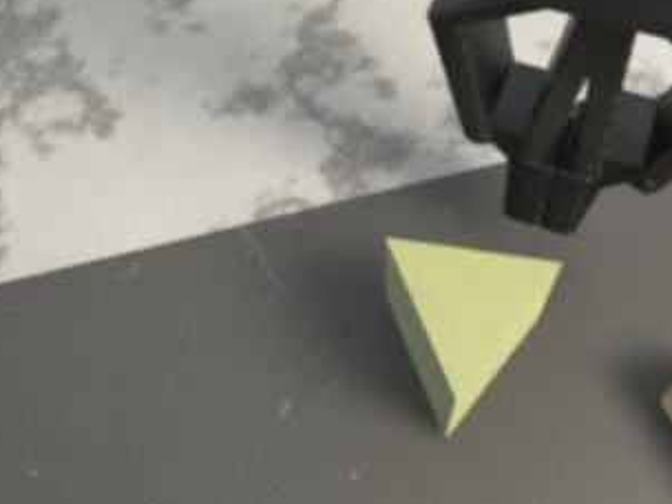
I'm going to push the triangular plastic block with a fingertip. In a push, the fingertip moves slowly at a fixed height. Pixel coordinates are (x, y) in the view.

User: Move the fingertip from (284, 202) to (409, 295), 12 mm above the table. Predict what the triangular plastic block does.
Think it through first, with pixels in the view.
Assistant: In the view, it goes mostly right.
The center of mass is at (461, 324). Projected to the push's height, it's at (459, 334).
The push's line passes through the center of mass.
Pushing right, through the center of mass, slides it with almost no turn.
Answer: It slides along with almost no turn.
